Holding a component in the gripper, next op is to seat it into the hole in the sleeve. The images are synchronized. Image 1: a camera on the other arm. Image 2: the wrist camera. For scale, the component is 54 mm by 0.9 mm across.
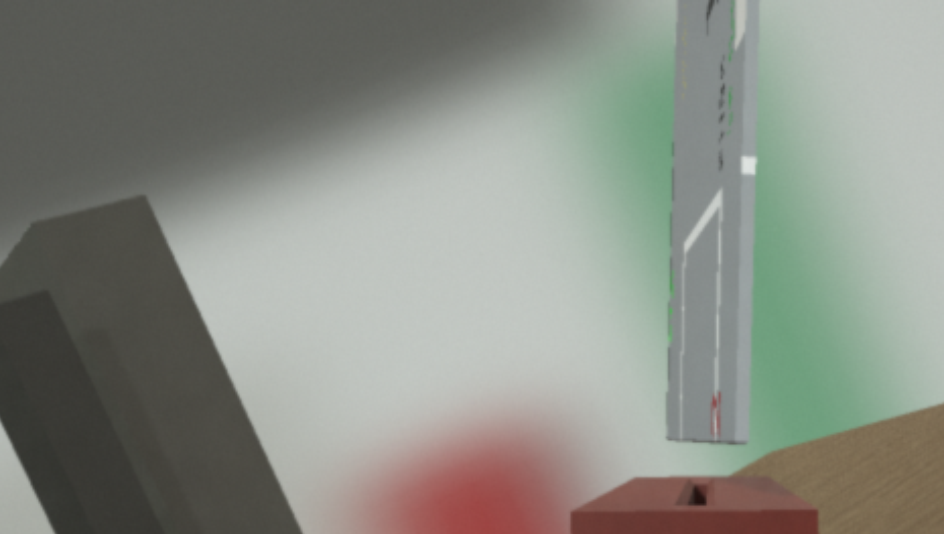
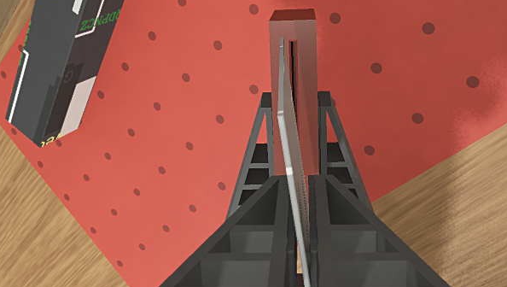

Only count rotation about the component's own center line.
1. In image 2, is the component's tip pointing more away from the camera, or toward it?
away
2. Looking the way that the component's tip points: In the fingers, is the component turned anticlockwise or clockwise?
anticlockwise
